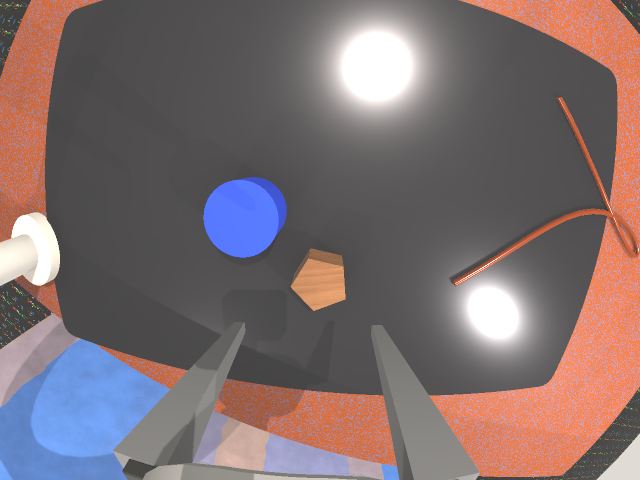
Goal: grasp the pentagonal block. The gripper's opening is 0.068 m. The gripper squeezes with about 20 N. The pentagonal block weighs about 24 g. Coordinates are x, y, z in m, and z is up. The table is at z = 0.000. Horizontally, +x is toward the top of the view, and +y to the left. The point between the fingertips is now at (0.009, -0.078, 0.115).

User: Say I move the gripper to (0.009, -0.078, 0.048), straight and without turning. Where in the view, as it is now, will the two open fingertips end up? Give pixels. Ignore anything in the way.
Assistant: (267, 282) and (359, 283)

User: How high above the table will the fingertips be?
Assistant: 0.048 m

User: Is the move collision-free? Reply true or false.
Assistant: true
